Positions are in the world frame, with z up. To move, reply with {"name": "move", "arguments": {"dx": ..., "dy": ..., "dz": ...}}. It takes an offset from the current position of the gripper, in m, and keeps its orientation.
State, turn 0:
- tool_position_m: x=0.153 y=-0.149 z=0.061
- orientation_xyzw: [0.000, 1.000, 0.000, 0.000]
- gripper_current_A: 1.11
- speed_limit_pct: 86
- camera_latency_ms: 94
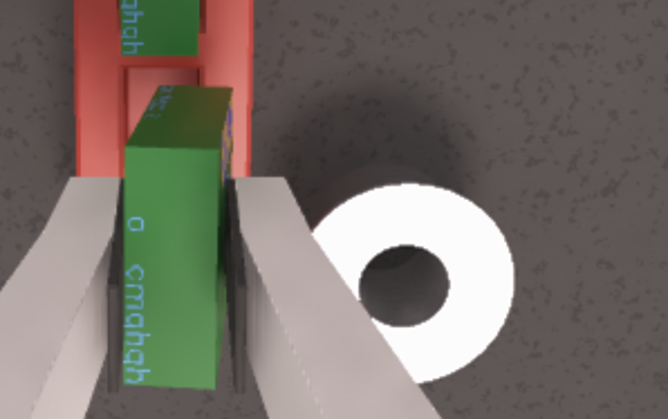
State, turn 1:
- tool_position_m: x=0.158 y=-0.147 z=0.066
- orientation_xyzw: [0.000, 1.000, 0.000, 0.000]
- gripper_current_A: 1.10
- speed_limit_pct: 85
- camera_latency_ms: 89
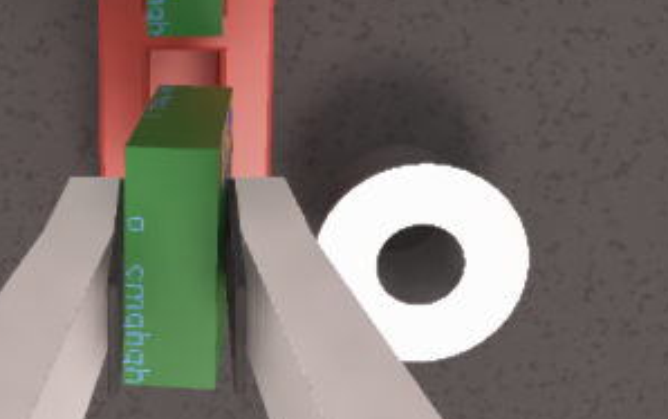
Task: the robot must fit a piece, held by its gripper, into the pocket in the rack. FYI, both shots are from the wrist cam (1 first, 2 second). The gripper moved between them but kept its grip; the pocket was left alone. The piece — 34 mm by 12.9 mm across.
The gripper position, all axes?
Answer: x=0.158 y=-0.147 z=0.066
